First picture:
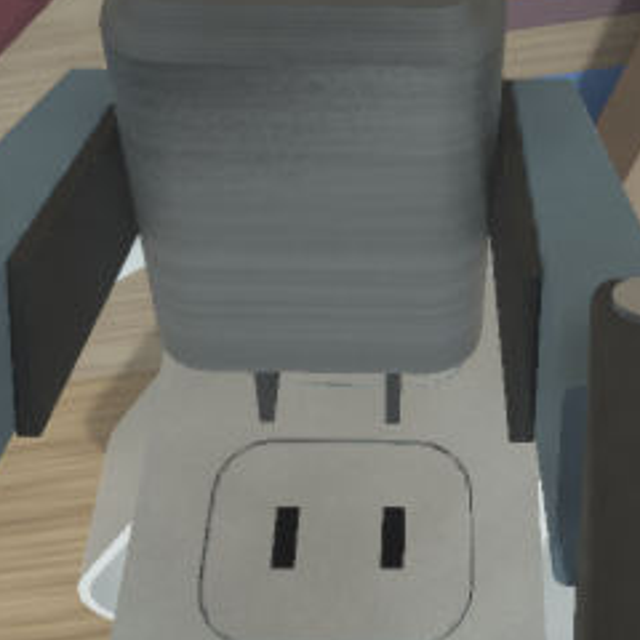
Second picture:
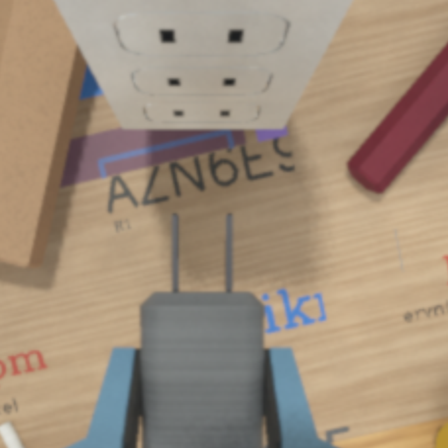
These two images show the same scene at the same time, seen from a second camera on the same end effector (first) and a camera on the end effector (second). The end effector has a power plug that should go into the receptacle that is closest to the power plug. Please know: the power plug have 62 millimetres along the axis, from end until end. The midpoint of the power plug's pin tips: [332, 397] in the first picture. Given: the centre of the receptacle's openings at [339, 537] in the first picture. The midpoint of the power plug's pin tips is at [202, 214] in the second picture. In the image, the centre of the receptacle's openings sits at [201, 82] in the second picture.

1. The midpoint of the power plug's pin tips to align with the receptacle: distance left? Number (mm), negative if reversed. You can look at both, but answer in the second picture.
0.1
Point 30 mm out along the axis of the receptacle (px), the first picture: [333, 398]
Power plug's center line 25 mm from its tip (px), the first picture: [324, 247]
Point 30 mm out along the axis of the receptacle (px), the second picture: [201, 214]
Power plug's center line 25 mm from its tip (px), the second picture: [202, 320]
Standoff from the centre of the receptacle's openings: 30.0 mm
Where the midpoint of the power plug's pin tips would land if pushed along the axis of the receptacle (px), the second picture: [202, 82]
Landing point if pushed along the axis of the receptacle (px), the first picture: [338, 535]
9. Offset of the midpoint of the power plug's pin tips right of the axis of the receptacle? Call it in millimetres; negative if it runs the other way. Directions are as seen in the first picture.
-0.1
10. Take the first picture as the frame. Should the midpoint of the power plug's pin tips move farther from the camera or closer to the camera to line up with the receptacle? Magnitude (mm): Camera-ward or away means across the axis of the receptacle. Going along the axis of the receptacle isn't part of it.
0.2 mm closer
